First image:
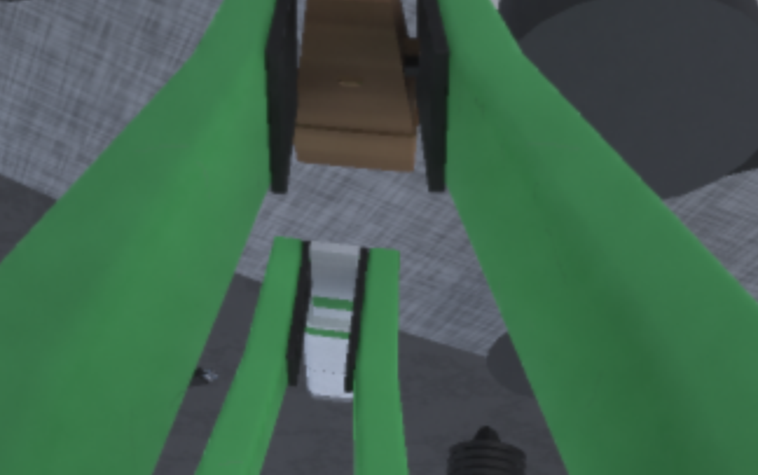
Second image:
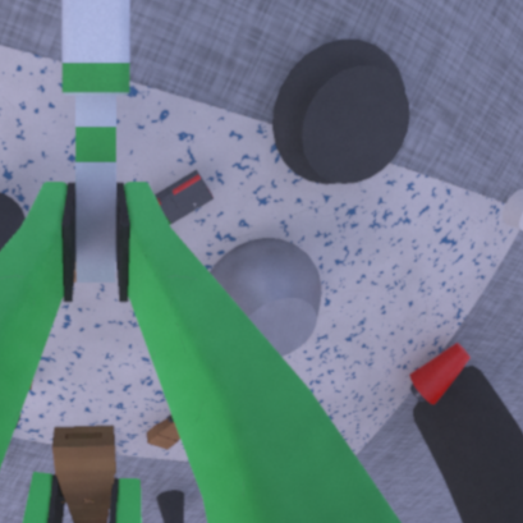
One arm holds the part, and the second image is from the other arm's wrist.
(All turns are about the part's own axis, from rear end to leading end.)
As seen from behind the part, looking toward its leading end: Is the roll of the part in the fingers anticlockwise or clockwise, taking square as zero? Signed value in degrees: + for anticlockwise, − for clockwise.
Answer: -7
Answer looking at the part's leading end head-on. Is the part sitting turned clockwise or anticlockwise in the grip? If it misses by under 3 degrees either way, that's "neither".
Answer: anticlockwise
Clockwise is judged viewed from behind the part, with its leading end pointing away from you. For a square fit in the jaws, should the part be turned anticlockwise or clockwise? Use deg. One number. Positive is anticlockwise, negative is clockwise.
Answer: 7
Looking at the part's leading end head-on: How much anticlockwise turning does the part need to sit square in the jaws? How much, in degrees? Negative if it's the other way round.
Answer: -7
